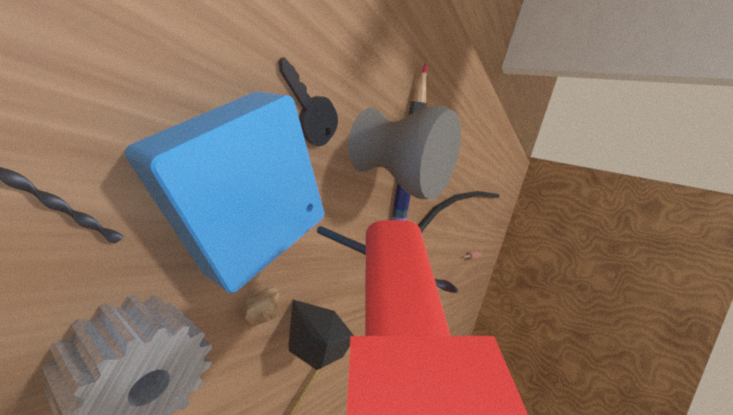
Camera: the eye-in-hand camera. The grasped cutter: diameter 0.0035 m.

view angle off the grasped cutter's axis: 51.1°
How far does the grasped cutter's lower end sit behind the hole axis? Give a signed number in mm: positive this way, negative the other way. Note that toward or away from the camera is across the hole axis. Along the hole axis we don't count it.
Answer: 5.4
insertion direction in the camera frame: [-0.79, -0.28, 0.54]
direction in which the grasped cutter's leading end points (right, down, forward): [-0.80, -0.28, 0.54]
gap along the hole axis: 4.8 mm
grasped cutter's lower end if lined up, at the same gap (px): [317, 211]
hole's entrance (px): [309, 208]
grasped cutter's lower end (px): [319, 229]
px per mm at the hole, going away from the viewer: 1.6
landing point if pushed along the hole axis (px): [311, 226]
